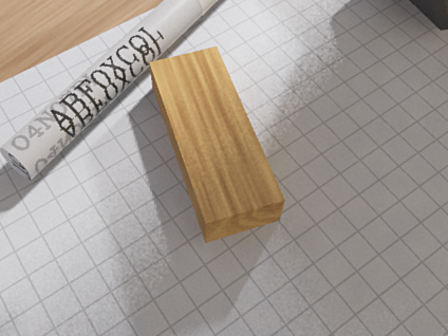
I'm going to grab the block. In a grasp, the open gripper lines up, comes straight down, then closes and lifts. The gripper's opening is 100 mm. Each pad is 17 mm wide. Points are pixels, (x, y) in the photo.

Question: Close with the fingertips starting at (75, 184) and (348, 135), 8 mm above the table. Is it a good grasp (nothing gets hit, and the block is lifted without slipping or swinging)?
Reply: Yes.
